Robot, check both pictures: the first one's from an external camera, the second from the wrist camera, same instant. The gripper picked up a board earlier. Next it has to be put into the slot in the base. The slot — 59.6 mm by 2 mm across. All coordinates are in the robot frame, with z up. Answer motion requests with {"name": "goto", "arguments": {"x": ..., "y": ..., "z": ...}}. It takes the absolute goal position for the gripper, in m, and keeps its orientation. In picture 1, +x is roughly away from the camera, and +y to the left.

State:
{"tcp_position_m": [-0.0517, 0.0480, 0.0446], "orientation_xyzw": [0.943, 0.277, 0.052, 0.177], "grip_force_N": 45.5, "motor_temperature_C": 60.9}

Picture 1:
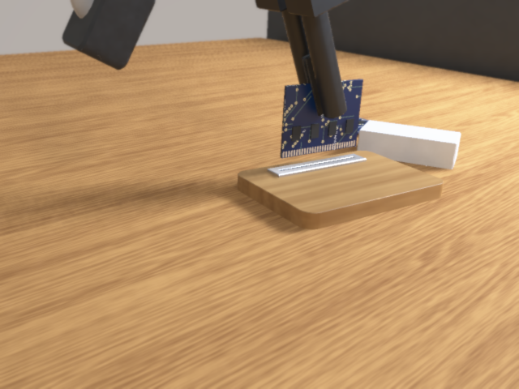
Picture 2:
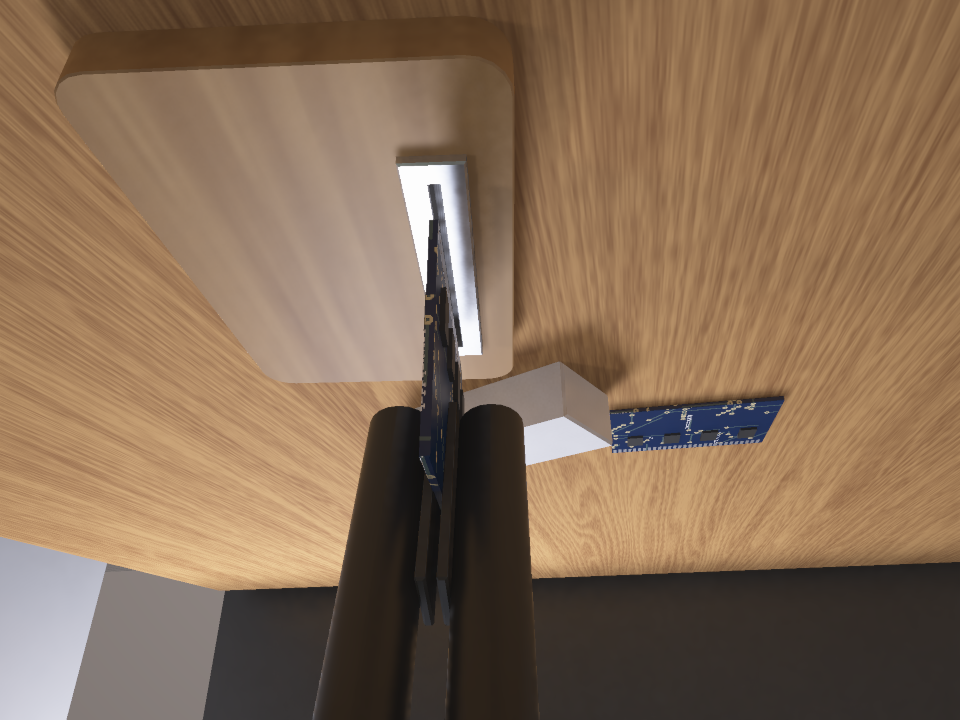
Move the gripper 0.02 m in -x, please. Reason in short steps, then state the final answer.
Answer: Now at [-0.0517, 0.0480, 0.0446]
Move by [-0.0200, 0.0000, 0.0000]
x: -0.0517 - 0.0200 = -0.0717
y: 0.0480 + 0.0000 = 0.0480
z: 0.0446 + 0.0000 = 0.0446
Answer: {"name": "goto", "arguments": {"x": -0.0717, "y": 0.0480, "z": 0.0446}}

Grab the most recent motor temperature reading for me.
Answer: 60.9 C
